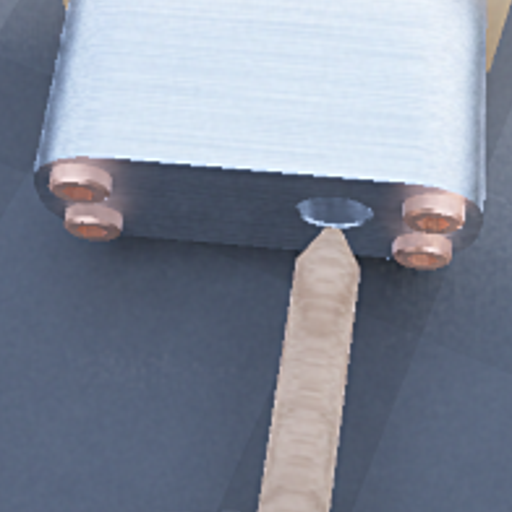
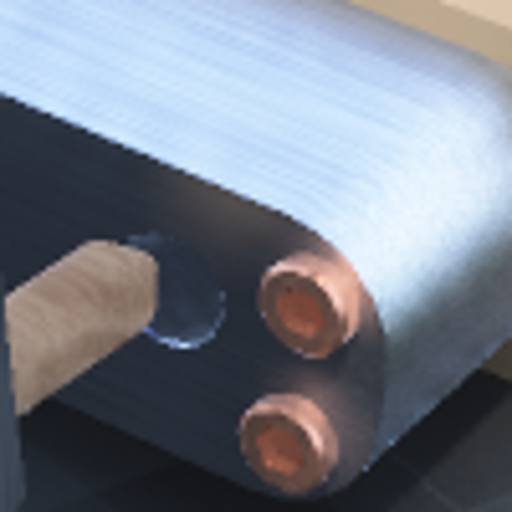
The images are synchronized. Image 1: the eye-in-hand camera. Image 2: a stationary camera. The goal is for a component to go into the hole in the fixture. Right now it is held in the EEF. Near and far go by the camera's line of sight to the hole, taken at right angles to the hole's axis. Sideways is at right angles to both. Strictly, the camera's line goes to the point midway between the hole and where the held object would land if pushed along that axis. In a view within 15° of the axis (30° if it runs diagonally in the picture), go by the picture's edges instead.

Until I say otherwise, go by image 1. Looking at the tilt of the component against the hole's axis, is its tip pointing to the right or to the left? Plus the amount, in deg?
Right, 3°
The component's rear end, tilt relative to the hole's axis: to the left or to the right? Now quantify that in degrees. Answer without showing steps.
Left, 3°
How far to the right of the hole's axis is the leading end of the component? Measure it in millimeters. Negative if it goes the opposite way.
0.0
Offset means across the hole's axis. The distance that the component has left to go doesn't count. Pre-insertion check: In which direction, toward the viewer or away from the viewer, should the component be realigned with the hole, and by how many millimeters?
Away from the viewer, 3.5 mm
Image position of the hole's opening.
(333, 212)
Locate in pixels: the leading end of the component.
(332, 230)
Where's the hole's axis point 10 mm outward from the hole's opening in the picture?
(326, 303)
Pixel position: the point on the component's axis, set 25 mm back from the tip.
(297, 482)
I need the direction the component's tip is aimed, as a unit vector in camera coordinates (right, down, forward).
[0.14, -0.87, 0.47]
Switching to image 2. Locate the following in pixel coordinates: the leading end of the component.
(146, 264)
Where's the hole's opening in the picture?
(167, 289)
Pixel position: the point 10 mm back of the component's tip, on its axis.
(56, 326)
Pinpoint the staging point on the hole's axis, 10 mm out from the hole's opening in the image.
(87, 354)
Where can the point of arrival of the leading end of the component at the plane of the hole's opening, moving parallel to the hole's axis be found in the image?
(173, 243)
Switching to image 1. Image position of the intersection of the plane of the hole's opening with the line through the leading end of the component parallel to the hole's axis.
(335, 199)
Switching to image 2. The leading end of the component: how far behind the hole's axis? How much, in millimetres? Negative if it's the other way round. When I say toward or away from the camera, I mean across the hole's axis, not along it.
-2.9
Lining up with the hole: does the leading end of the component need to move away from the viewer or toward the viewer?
Away
